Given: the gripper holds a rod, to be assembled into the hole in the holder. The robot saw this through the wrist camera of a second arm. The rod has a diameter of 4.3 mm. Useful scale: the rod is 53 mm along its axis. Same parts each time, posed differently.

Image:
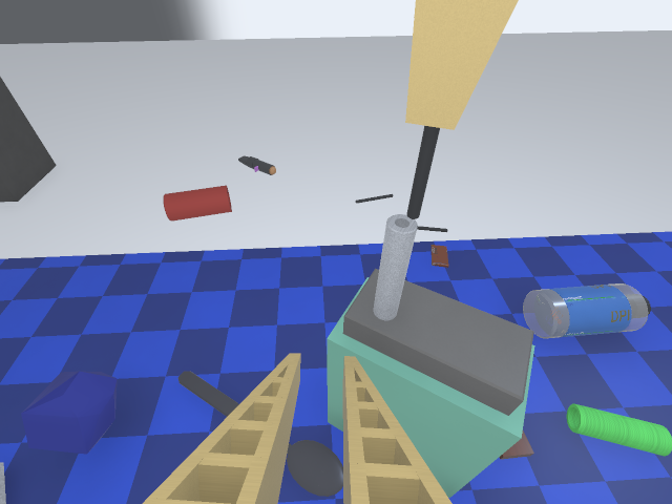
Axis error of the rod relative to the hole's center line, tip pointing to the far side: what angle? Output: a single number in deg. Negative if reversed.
0
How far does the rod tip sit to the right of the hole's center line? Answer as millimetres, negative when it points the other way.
3.1
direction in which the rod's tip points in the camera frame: [0.01, 0.72, 0.69]

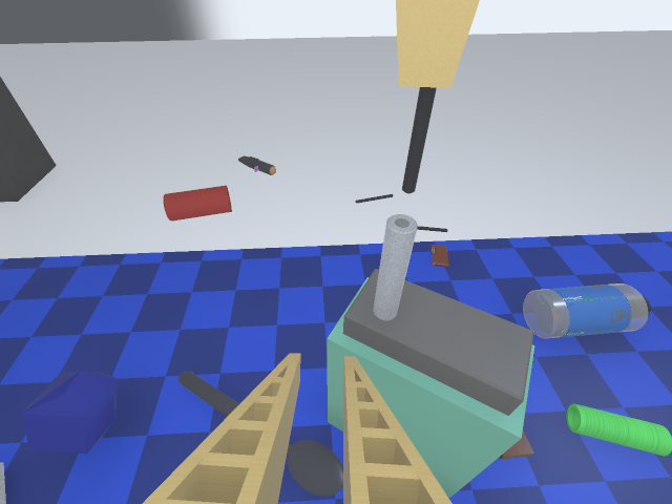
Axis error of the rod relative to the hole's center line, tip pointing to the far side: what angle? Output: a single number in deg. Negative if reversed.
0
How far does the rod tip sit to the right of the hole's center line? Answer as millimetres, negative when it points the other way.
-0.1
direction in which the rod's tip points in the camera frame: [0.01, 0.72, 0.69]

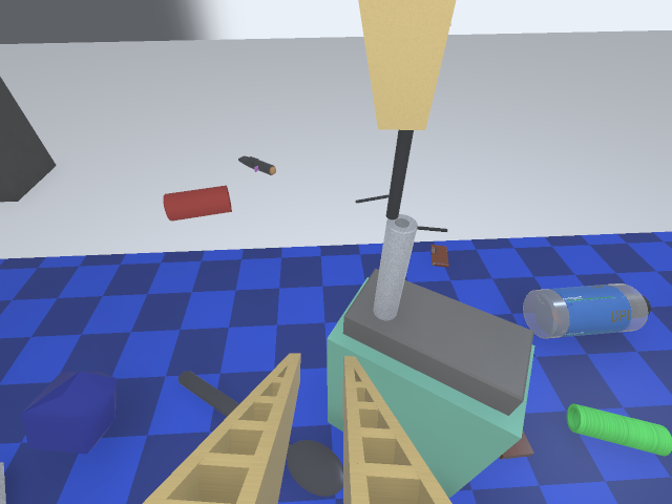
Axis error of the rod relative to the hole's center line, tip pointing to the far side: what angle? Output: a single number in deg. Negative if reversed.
0
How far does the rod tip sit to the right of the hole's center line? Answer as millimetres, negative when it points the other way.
-3.8
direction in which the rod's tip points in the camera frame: [0.01, 0.72, 0.69]

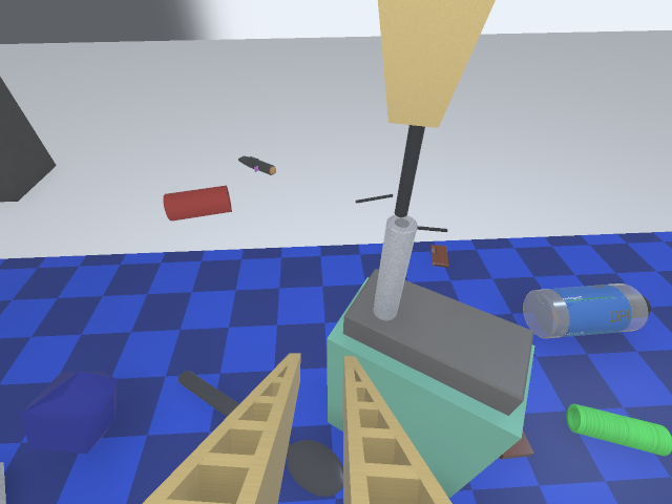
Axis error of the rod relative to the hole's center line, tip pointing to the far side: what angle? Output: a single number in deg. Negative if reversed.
0
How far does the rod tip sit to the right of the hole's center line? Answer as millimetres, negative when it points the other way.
-1.0
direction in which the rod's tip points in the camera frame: [0.01, 0.72, 0.69]

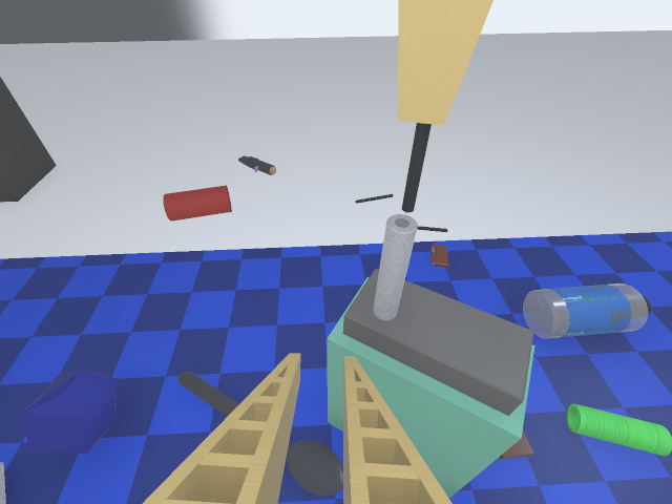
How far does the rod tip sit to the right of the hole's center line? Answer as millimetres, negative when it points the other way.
1.0
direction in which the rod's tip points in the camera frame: [0.02, 0.73, 0.69]

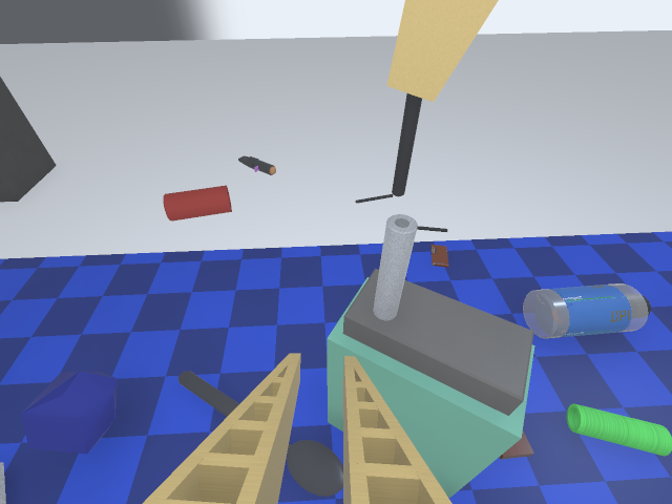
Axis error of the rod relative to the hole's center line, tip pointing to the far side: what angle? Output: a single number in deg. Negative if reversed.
0
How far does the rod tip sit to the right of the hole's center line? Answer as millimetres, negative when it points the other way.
-3.2
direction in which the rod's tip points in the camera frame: [0.01, 0.72, 0.69]

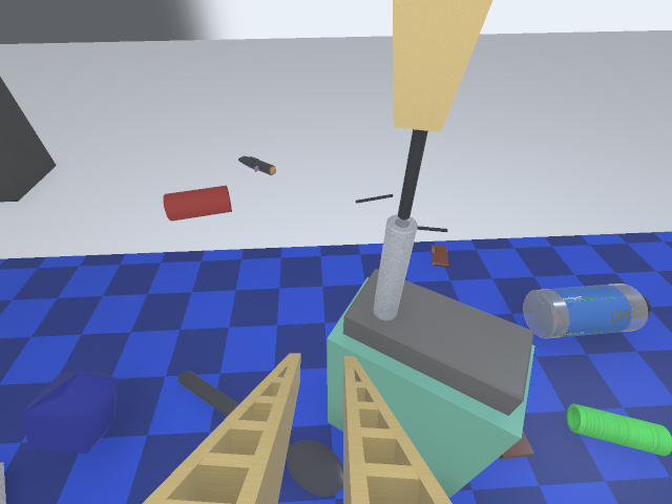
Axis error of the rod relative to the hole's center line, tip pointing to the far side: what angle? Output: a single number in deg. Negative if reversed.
0
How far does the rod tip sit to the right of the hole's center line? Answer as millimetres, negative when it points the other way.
0.1
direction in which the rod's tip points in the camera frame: [0.01, 0.72, 0.69]

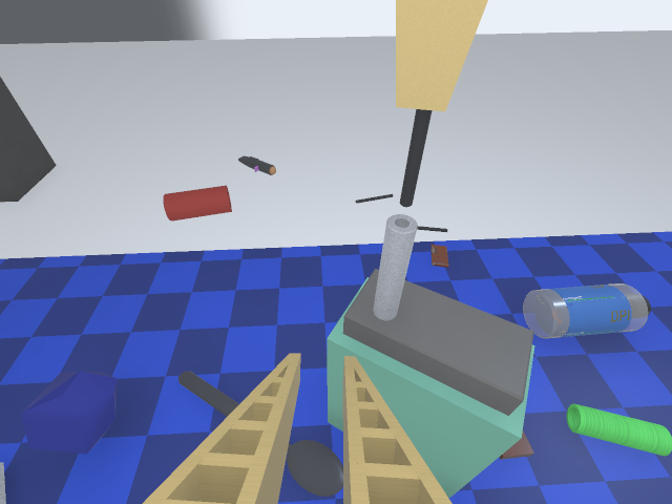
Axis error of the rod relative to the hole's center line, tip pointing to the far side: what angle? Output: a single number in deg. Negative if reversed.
0
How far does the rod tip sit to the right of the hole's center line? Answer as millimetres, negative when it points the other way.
0.0
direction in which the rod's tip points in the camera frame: [0.01, 0.72, 0.69]
